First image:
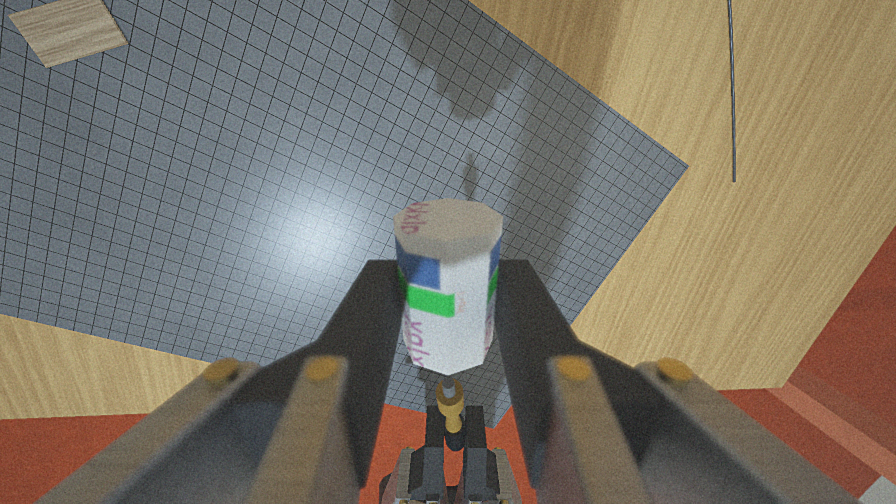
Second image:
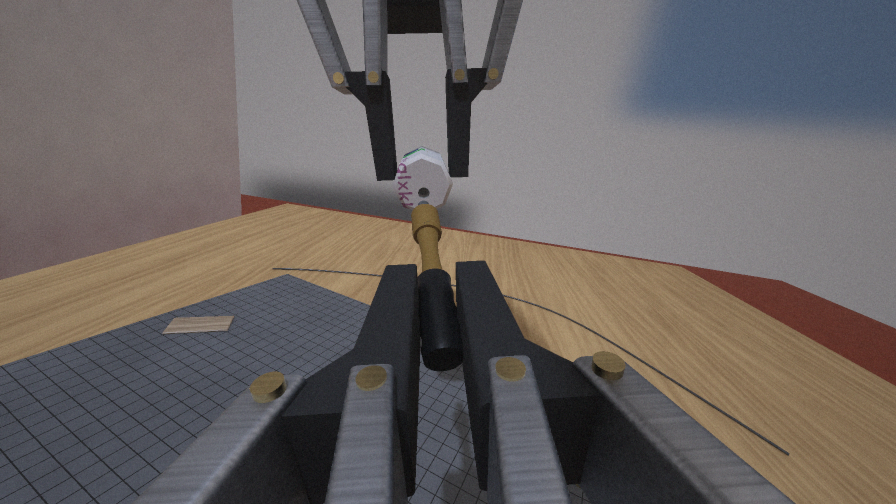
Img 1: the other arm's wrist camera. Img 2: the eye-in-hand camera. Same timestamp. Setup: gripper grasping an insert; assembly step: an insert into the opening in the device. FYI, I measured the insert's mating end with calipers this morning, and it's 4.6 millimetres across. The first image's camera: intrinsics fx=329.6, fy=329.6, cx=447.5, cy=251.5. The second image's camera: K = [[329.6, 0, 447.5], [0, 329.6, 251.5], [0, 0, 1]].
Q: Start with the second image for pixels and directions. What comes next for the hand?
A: Swing the insert's back end 4 degrees left and 17 degrees up in the image, pivoting on its tip. Then guide it straight in.
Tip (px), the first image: [448, 383]
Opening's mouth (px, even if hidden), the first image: [448, 336]
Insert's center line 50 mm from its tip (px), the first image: [454, 427]
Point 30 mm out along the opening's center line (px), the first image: [448, 396]
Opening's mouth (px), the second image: [423, 193]
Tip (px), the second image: [423, 205]
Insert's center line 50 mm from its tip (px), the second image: [435, 295]
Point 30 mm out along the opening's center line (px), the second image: [423, 209]
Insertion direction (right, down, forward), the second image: [-0.06, -0.38, 0.92]
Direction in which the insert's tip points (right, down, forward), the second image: [-0.13, -0.62, 0.77]
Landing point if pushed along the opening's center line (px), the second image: [423, 193]
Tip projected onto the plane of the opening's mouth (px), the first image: [448, 335]

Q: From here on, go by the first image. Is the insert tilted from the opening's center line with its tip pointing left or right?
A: Left

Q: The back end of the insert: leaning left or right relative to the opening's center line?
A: Right

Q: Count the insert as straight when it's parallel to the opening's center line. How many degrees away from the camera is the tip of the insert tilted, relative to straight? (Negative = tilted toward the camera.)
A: -17°

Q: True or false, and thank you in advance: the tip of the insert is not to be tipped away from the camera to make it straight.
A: False
